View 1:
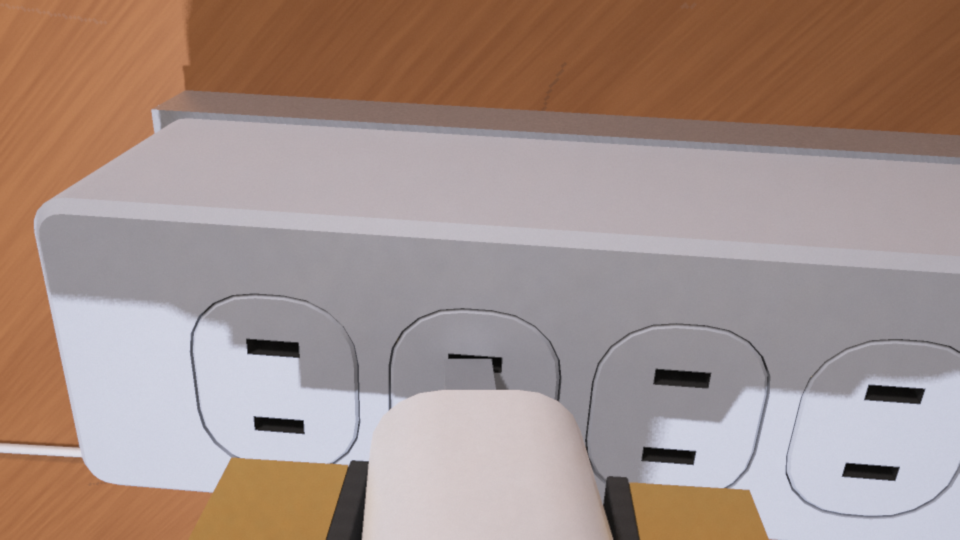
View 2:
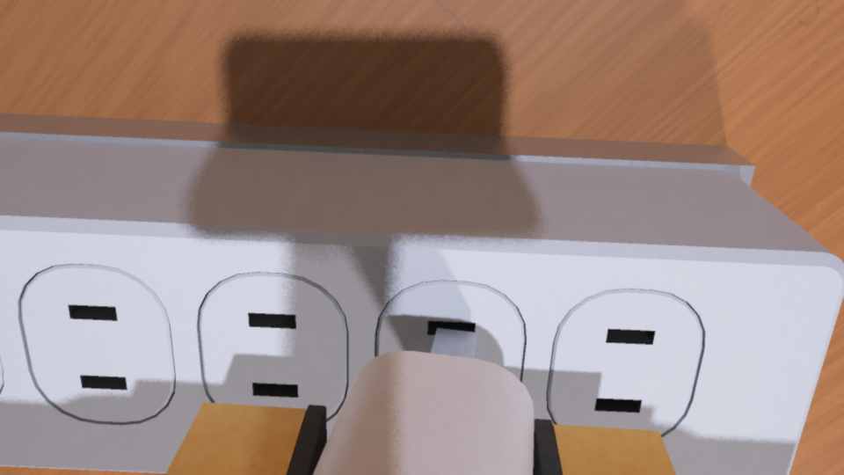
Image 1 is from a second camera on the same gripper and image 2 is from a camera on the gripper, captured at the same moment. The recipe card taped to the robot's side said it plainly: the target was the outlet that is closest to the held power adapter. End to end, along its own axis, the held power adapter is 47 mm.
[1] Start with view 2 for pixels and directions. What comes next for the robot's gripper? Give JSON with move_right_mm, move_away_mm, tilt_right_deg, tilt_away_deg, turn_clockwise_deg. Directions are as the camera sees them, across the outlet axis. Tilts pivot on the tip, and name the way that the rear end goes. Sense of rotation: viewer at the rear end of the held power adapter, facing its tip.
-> {"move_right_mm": -0.9, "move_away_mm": -0.5, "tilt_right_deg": 8, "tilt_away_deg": 0, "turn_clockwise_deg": 0}
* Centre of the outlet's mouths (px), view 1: (473, 402)
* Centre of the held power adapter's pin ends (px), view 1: (465, 402)
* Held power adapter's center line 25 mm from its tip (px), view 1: (477, 533)
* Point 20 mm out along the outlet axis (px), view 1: (458, 502)
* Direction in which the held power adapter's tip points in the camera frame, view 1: [-0.07, -0.42, 0.90]
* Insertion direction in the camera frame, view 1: [0.07, -0.43, 0.90]
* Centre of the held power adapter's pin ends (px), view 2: (455, 368)
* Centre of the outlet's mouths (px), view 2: (449, 364)
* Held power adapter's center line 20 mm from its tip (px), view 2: (437, 453)
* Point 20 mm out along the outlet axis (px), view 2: (452, 448)
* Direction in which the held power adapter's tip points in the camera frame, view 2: [0.16, -0.39, 0.91]
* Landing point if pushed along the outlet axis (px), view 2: (455, 366)
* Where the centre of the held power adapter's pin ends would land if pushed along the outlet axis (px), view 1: (466, 400)

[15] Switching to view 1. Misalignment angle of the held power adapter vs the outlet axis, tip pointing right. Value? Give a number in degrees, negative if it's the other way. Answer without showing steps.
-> -8

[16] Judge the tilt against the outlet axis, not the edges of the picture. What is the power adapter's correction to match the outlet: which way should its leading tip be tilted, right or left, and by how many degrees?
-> Right, 8 degrees
